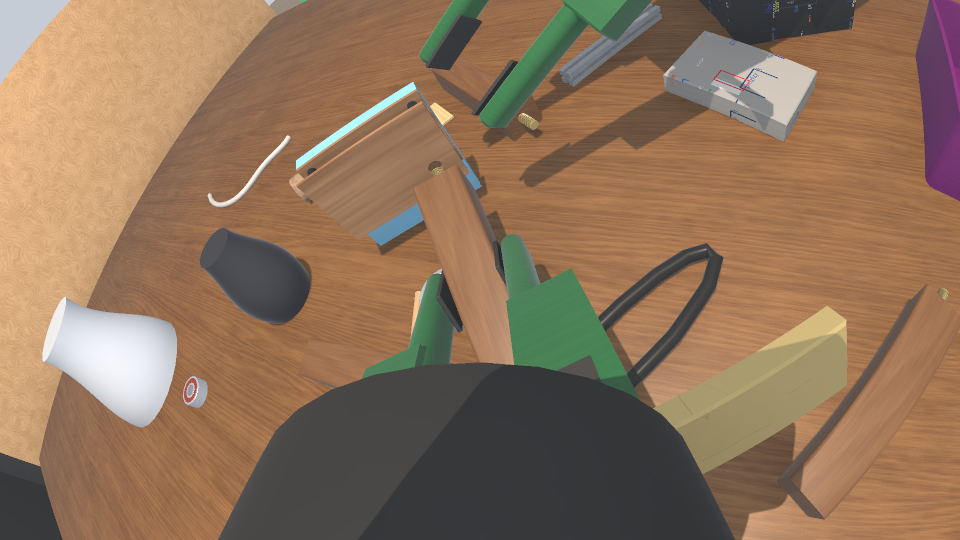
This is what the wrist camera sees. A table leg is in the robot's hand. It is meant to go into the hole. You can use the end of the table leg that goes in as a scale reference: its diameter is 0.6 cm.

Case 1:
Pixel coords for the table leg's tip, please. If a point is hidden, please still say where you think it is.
(437, 171)
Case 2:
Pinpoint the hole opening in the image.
(435, 166)
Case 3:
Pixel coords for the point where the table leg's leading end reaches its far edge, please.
(438, 175)
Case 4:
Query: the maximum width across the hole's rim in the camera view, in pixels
14
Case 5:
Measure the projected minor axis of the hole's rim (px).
11
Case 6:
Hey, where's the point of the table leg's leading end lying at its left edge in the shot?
(431, 173)
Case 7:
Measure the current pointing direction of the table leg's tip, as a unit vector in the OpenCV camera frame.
[-0.34, -0.83, 0.45]
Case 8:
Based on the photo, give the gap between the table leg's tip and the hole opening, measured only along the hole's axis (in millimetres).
5
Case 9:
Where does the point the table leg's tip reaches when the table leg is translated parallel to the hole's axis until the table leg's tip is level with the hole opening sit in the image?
(434, 165)
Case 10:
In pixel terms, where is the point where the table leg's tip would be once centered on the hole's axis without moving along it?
(438, 173)
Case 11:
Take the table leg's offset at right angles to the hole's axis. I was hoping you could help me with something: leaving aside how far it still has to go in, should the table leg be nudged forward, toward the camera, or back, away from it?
back
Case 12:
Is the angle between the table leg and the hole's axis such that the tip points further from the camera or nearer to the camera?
Nearer
